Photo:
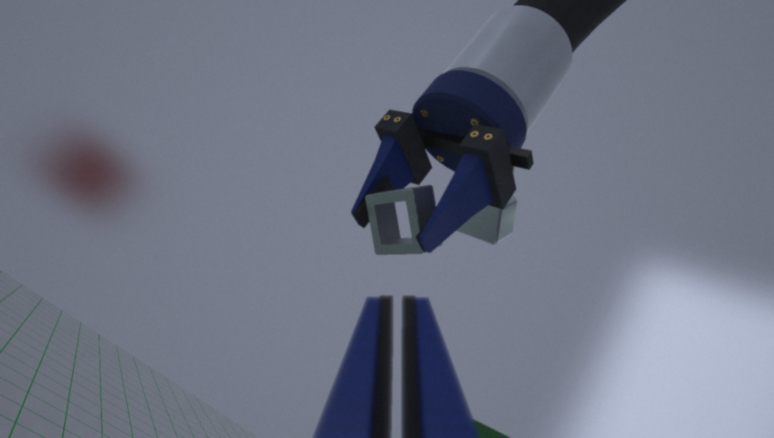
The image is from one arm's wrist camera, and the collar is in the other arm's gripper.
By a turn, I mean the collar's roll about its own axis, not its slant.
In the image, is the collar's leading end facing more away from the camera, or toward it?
toward
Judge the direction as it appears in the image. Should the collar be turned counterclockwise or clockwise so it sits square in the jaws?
clockwise
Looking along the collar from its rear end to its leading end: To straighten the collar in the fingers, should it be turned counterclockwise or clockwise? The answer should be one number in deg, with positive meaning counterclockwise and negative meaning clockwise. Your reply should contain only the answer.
20.1
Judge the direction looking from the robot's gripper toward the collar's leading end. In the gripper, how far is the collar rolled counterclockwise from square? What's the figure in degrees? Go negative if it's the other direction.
-20.1
